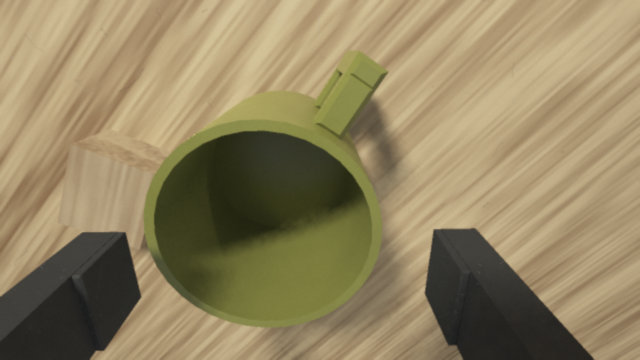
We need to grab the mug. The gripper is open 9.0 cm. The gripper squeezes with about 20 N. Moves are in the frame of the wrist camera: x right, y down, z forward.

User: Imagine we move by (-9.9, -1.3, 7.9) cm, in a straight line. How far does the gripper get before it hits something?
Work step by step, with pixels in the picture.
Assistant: Path of the gripper's tip: (282, 263) to (116, 202)
Height above the table: 9.3 cm to 1.3 cm
After 2.7 cm, a finger hits the mug at (361, 270).
Answer: About 2.7 cm
